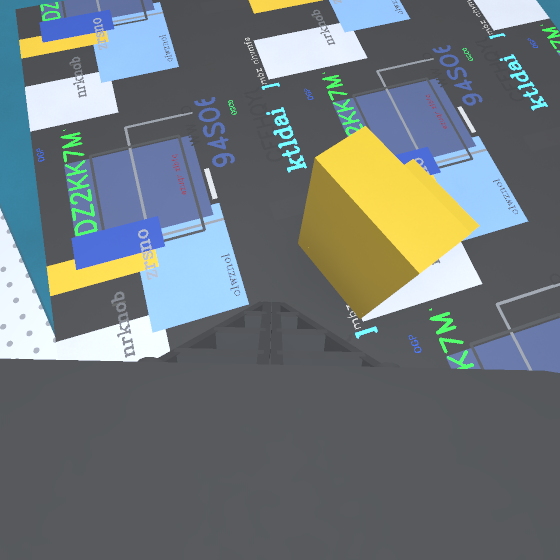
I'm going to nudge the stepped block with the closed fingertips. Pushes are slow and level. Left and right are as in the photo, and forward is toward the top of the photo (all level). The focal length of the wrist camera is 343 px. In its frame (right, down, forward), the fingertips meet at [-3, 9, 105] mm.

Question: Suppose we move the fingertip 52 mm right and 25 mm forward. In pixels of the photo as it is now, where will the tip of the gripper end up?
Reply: [430, 237]

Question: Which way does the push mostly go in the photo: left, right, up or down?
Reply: right

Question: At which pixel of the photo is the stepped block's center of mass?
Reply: [374, 235]

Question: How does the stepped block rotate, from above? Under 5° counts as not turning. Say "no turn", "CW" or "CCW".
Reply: CCW

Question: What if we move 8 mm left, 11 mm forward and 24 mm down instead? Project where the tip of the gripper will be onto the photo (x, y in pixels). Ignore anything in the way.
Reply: [250, 294]

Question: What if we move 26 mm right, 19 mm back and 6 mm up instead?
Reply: [366, 374]

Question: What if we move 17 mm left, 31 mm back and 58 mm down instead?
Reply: [231, 406]
